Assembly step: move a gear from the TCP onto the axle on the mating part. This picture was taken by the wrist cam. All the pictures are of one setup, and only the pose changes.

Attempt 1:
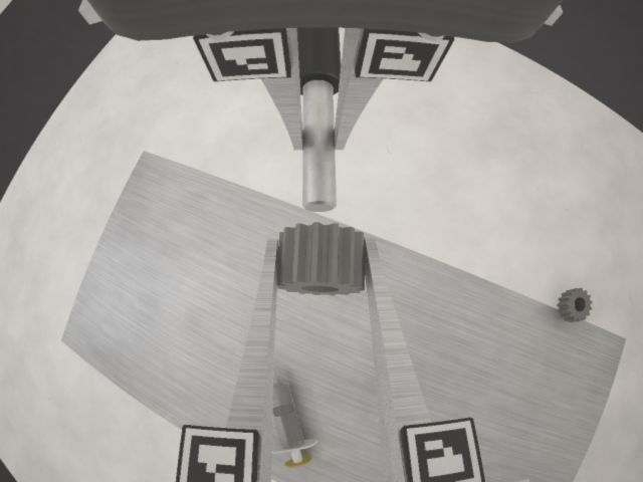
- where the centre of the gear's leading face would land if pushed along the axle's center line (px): [321, 203]
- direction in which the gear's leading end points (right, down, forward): [0.04, -0.96, 0.28]

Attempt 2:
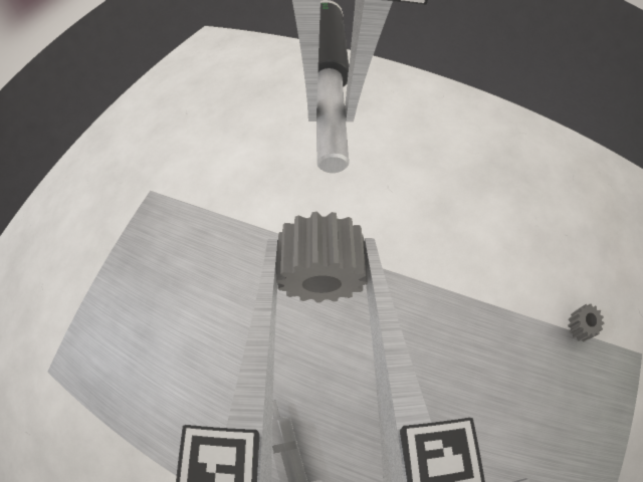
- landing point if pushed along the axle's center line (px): [319, 167]
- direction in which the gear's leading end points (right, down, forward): [-0.01, -0.84, 0.54]

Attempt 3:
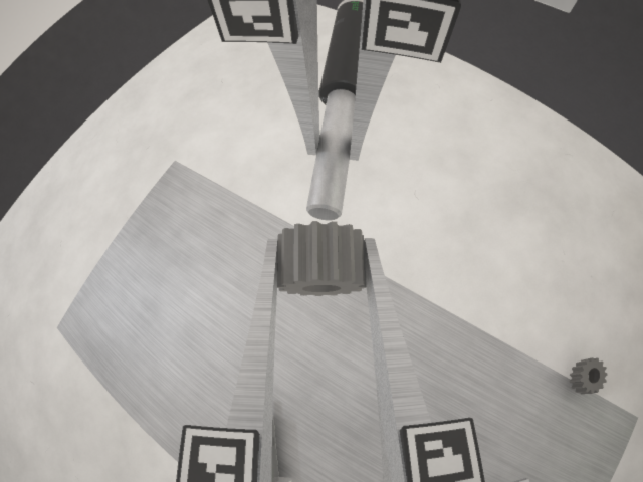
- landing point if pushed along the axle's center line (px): [324, 216]
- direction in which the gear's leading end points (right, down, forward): [-0.01, -0.95, 0.31]

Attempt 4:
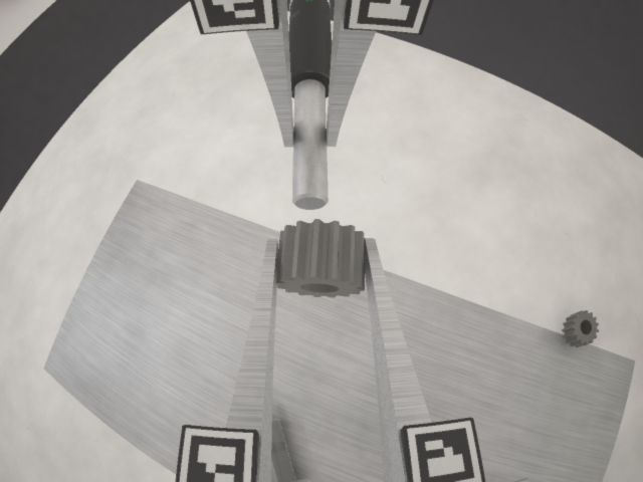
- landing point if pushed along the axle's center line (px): [322, 209]
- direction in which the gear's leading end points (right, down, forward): [0.06, -0.94, 0.35]
